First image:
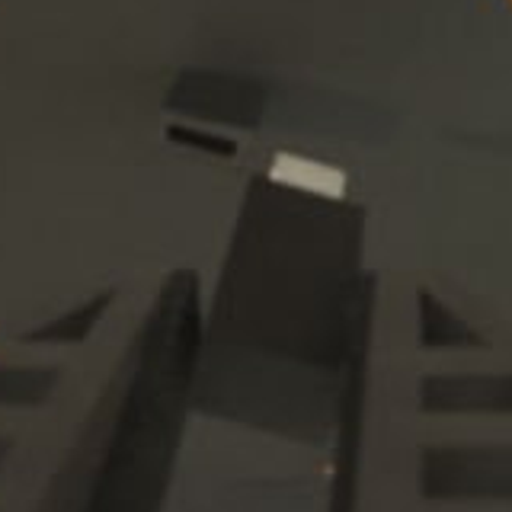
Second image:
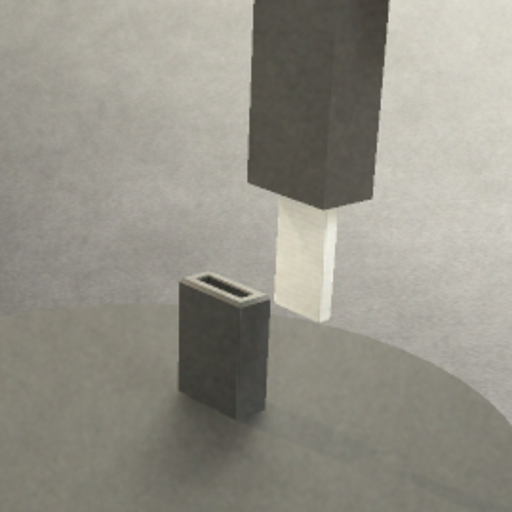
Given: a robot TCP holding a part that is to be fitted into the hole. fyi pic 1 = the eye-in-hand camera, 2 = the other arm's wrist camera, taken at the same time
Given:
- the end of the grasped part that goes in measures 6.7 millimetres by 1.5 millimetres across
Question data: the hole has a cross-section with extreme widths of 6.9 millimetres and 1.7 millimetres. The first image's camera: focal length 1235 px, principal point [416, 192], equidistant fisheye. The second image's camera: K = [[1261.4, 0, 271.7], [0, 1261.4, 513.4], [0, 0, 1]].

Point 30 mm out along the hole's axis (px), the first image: [138, 287]
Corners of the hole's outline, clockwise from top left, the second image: [196, 278], [208, 275], [253, 293], [241, 297]
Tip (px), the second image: [301, 311]
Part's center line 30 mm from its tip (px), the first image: [278, 323]
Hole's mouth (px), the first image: [201, 141]
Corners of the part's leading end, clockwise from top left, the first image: [278, 151], [344, 172], [340, 185], [274, 165]
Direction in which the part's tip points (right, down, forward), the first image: [0.00, -0.40, 0.92]
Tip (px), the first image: [309, 168]
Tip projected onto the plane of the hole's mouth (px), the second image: [301, 316]
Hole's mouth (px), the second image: [224, 286]
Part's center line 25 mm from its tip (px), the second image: [318, 42]
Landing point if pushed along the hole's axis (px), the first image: [310, 166]

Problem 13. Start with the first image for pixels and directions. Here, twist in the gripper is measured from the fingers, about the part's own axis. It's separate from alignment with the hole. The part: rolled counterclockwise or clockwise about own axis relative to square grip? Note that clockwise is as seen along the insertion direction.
Clockwise

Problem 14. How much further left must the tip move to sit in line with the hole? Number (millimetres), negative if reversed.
10.7

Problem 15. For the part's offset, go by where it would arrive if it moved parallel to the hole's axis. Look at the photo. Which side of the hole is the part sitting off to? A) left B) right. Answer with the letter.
B

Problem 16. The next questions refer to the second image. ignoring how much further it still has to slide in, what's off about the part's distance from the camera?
it's too close

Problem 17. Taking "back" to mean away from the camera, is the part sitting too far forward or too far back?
too far forward
